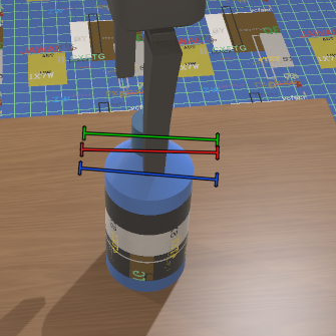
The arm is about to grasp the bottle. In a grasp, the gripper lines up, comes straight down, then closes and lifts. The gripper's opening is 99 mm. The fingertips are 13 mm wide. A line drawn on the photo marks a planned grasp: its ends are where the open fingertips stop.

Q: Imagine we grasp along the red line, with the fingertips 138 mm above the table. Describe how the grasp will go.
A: It's held firmly, and lifts cleanly.
